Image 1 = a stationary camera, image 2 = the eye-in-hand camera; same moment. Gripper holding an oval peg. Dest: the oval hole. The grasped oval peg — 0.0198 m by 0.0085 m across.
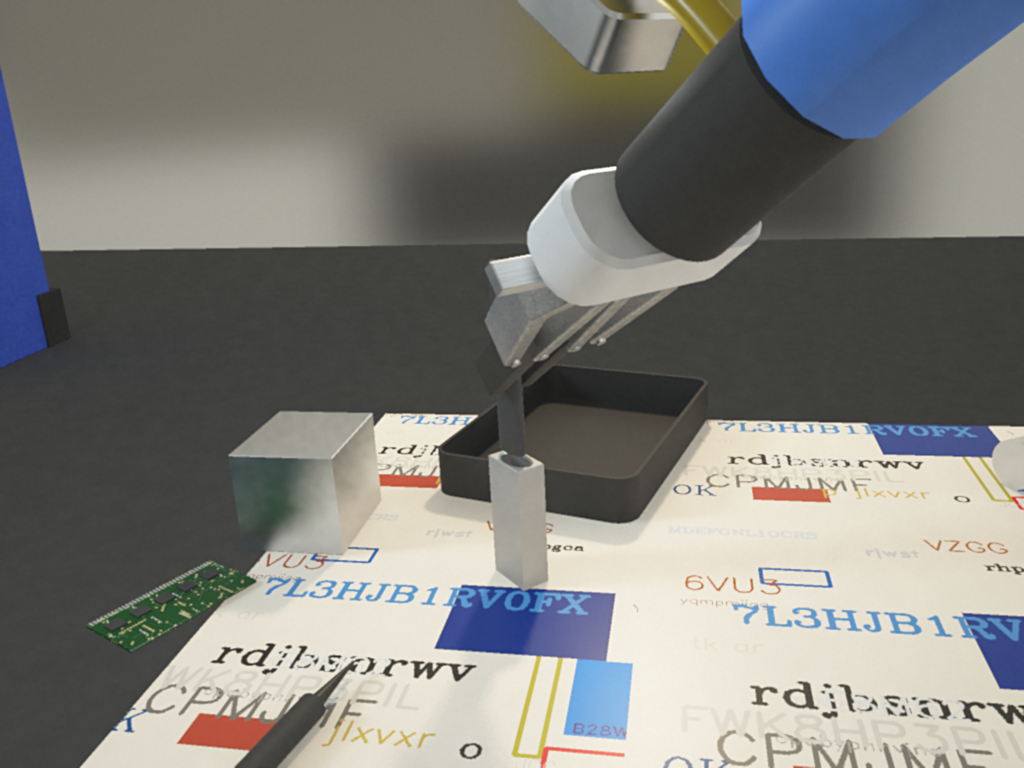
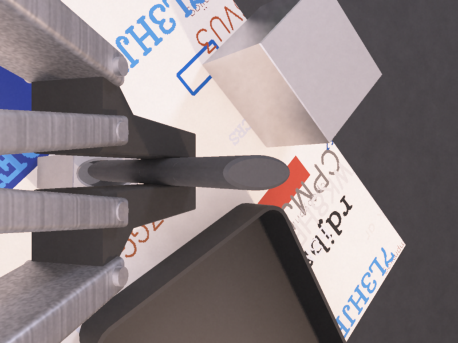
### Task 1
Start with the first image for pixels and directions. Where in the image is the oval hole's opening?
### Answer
(515, 459)
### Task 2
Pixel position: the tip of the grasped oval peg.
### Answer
(512, 451)
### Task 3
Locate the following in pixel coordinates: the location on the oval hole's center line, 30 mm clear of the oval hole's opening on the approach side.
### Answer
(512, 404)
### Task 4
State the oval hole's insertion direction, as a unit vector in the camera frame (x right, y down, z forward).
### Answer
[0.05, 0.94, 0.32]
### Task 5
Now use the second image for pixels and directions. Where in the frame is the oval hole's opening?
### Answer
(106, 173)
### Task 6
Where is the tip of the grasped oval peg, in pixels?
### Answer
(111, 170)
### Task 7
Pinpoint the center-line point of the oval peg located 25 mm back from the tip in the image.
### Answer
(136, 171)
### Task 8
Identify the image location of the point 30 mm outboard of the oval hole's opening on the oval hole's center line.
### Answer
(134, 174)
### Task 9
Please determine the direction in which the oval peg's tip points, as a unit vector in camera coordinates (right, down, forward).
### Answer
[-0.56, -0.01, 0.83]
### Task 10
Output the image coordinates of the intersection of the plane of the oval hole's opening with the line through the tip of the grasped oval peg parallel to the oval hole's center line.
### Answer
(107, 170)
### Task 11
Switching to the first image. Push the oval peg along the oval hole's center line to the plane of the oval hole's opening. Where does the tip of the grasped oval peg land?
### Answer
(513, 459)
